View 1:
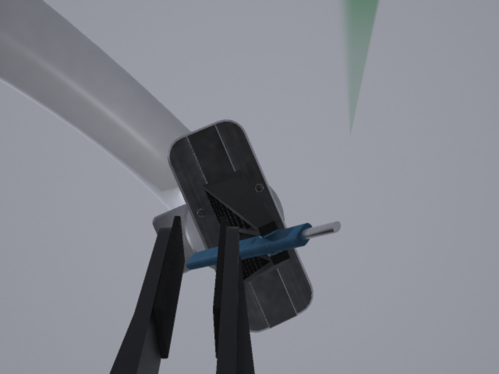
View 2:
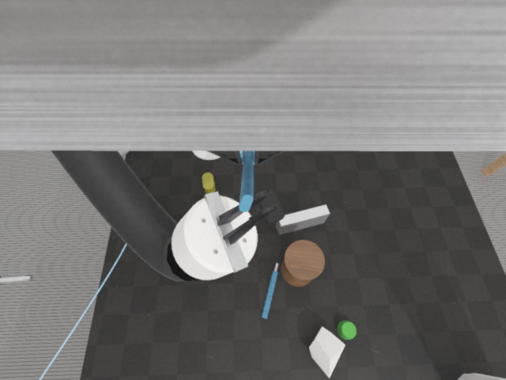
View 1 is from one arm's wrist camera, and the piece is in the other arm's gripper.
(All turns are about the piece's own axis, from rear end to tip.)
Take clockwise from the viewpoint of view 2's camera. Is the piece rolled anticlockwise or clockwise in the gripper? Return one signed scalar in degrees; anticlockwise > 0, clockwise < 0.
-19
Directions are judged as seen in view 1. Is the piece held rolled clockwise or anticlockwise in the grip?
Anticlockwise
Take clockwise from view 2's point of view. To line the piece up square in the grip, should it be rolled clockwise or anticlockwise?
Anticlockwise
